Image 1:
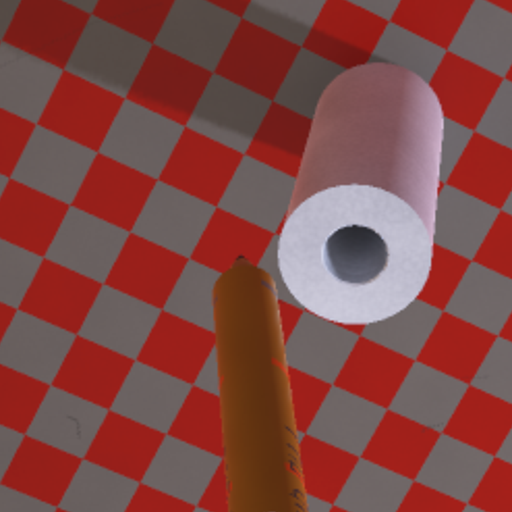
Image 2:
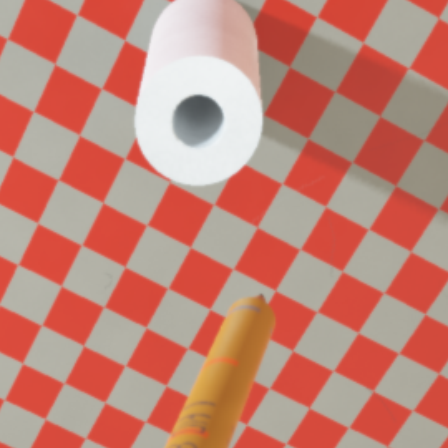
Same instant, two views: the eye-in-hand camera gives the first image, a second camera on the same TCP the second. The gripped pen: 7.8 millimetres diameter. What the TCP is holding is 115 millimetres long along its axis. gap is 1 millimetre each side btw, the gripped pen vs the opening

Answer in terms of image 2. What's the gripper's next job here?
Tilt the gripped pen's back end 10° to the right, pivoting on its leading end. Shift the gripped pen 11.2 mm to the left and 17.8 mm nearer to the camera. Then slide it straight in.
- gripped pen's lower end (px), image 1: (240, 257)
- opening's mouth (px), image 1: (355, 255)
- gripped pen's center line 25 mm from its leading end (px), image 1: (250, 345)
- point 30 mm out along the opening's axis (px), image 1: (339, 343)
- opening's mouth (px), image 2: (198, 122)
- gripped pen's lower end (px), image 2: (261, 296)
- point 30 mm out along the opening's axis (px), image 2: (194, 172)
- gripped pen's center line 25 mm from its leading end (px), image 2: (236, 356)
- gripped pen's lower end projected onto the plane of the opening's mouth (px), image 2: (257, 215)
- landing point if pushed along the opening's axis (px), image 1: (275, 148)
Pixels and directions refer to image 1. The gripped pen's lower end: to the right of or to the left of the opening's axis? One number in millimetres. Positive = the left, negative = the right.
15.4
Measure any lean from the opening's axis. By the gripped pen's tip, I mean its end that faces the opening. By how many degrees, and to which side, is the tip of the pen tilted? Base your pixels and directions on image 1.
10° to the left
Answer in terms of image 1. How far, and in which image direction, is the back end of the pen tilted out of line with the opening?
10° to the right
